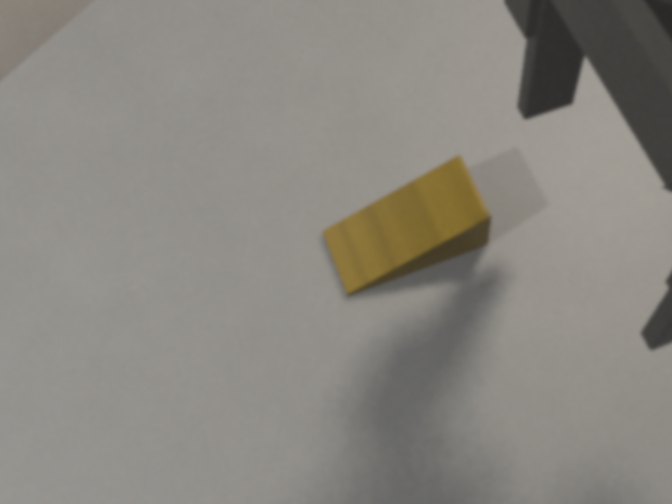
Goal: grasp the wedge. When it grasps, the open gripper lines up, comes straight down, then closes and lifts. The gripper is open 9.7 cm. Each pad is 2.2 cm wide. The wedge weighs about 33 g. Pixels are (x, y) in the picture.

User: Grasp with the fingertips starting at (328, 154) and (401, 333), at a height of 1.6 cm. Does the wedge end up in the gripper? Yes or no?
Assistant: No
